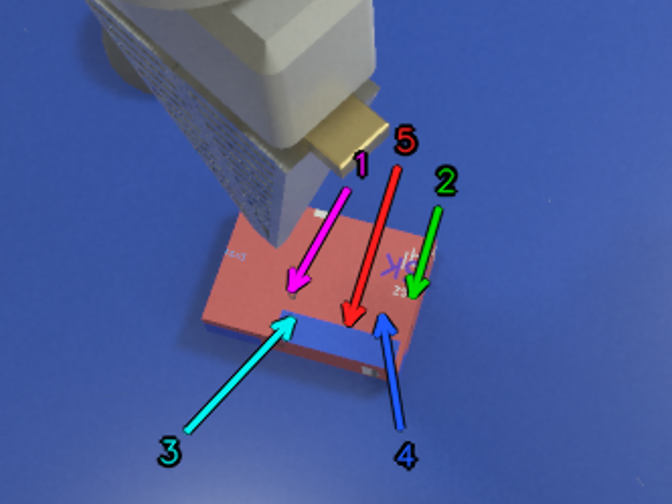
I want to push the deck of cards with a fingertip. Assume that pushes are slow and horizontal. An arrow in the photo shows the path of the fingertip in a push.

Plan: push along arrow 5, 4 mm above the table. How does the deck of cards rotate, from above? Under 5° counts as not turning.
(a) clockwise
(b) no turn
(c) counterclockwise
a
